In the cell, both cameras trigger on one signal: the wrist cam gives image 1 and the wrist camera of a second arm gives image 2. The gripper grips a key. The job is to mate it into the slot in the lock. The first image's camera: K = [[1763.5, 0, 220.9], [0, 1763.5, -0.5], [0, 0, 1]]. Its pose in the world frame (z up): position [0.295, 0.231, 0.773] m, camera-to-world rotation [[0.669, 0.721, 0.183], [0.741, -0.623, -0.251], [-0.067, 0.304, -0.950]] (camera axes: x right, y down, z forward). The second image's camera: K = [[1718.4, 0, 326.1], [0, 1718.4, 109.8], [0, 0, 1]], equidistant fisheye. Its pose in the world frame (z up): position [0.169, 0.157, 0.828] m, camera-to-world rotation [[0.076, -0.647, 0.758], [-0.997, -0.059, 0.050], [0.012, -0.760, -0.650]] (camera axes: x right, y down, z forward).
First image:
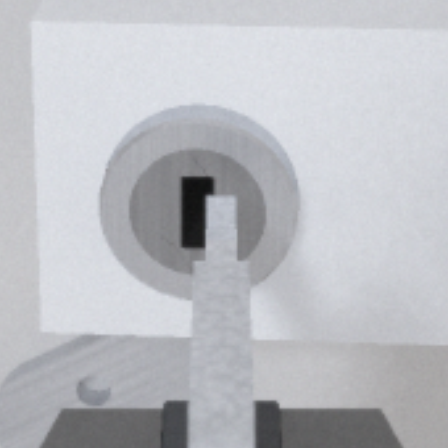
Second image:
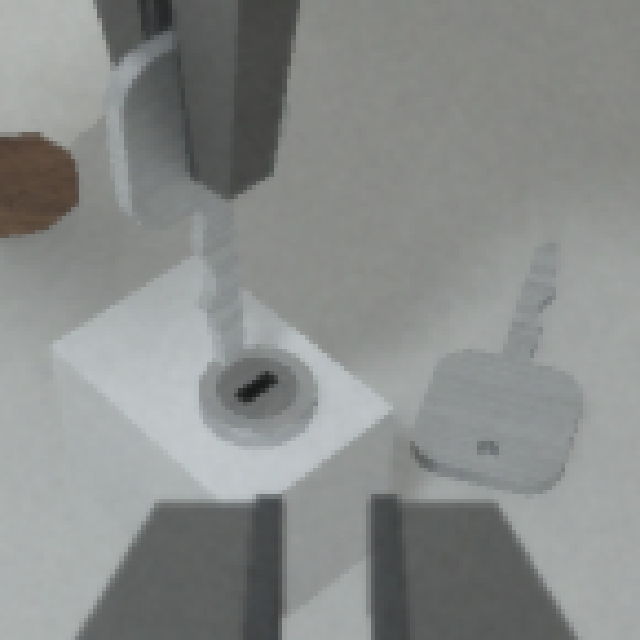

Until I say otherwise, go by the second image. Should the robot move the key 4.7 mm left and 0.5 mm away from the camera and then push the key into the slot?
No. That move goes the wrong way. Tilt the key's back end 2° right and 3° towards the camera, pivoting on its leading end. Shift the key 4.7 mm right and 0.5 mm away from the camera. Then push it straight in.
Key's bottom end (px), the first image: (221, 206)
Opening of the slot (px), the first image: (197, 212)
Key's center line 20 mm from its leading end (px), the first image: (221, 320)
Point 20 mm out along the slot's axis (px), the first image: (177, 319)
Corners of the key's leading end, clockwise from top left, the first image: (206, 196), (235, 196), (235, 217), (206, 217)
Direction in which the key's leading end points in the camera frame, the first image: [0.00, -0.31, 0.95]
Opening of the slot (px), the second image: (257, 387)
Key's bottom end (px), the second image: (224, 359)
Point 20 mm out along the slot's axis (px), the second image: (254, 297)
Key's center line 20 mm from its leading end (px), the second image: (214, 260)
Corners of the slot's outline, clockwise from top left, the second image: (233, 393), (267, 369), (281, 381), (246, 405)
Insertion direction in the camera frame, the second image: [-0.01, 0.76, 0.65]
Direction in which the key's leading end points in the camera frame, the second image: [0.03, 0.79, 0.61]
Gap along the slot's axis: 7.3 mm
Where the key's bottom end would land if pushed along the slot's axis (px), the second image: (226, 391)
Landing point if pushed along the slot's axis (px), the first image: (226, 172)
